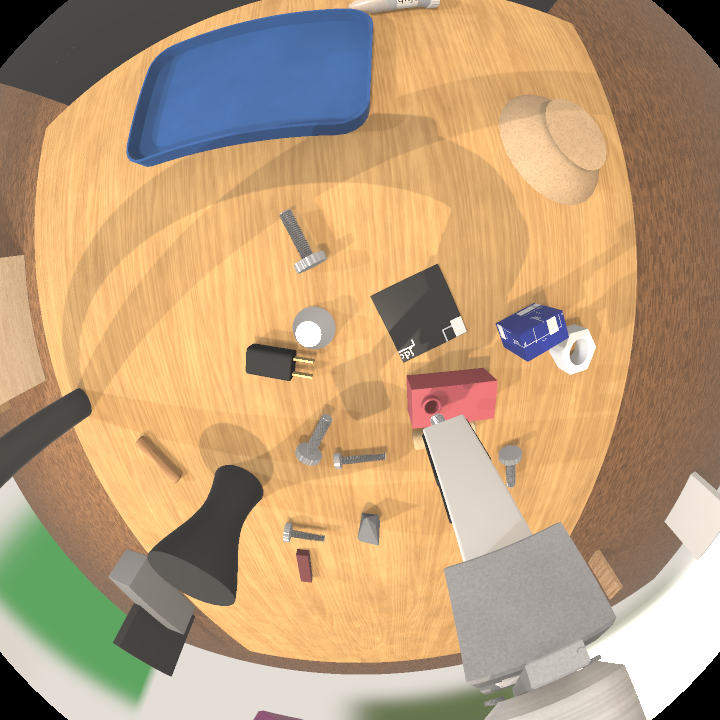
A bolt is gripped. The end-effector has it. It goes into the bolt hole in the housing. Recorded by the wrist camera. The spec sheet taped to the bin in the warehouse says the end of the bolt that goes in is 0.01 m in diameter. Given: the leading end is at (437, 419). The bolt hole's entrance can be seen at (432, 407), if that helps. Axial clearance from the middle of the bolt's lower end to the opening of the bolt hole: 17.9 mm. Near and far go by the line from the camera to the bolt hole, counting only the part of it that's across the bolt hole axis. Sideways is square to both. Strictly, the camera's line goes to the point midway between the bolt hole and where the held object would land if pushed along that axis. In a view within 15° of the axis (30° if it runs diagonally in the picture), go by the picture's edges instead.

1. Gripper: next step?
It's lined up and straight, so guide it straight in.
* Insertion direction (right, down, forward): [0.02, -0.30, 0.95]
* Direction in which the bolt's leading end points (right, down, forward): [0.02, -0.30, 0.95]
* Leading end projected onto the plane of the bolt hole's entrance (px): (431, 407)
